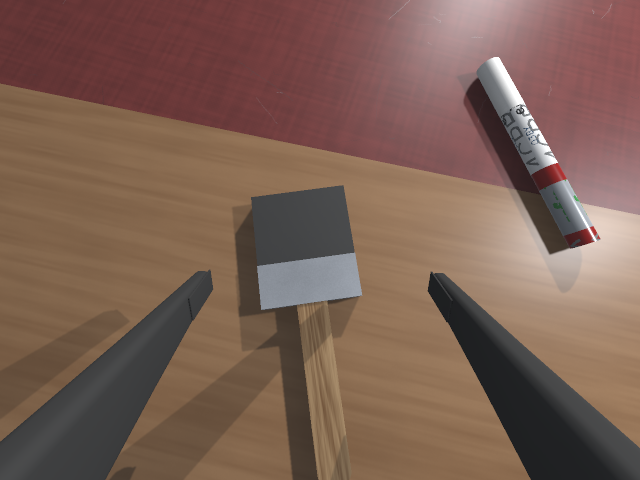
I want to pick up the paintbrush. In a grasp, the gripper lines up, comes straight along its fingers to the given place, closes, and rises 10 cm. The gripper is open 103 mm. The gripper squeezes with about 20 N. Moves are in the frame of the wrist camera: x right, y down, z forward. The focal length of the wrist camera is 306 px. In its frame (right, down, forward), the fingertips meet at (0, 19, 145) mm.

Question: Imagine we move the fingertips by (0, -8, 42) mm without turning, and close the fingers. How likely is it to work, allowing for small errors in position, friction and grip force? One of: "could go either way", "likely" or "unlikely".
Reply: likely

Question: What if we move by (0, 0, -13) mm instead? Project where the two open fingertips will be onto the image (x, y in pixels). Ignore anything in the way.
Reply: (201, 283) and (439, 285)

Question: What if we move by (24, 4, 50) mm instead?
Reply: (277, 276) and (438, 277)
